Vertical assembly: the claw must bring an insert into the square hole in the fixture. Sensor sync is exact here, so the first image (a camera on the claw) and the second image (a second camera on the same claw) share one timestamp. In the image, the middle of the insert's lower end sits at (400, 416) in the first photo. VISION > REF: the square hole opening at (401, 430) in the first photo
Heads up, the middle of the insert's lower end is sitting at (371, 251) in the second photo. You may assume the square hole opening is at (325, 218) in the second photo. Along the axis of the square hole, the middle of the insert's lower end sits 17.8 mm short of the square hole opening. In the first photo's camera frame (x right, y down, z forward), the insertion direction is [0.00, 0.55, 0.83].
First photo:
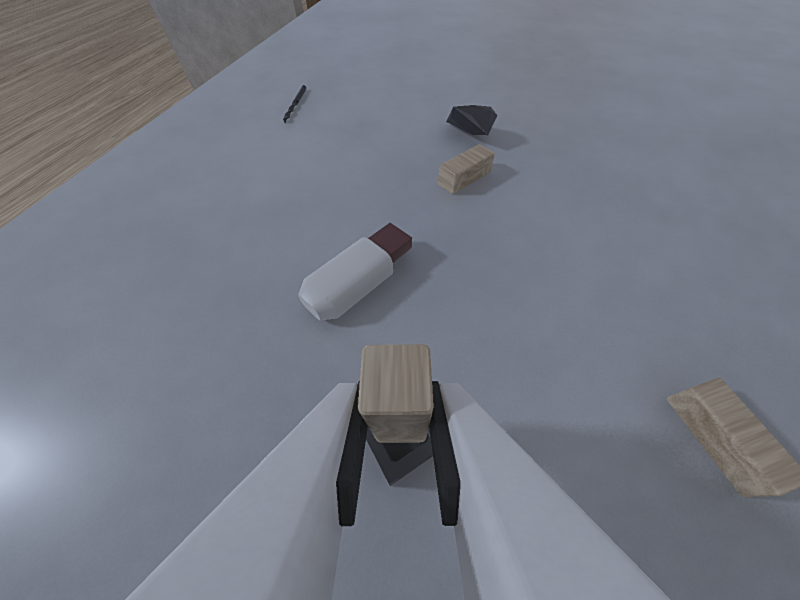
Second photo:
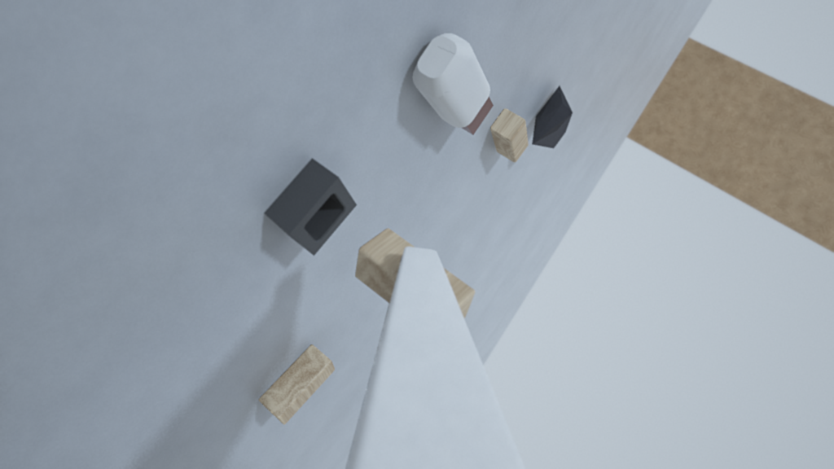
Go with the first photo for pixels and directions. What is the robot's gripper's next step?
Twist the insert 31.3° anticlockwise, as seen from its rear end. Then slide it straight in.
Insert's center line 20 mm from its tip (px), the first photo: (398, 394)
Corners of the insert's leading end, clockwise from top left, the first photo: (378, 393), (422, 393), (424, 440), (377, 440)
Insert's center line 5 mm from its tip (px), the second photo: (384, 261)
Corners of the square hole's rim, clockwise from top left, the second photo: (333, 192), (346, 209), (318, 242), (303, 227)
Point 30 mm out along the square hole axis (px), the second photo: (403, 276)
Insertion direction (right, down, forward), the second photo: [-0.77, -0.55, 0.32]
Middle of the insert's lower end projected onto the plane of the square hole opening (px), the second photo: (326, 218)
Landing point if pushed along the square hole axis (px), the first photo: (400, 430)
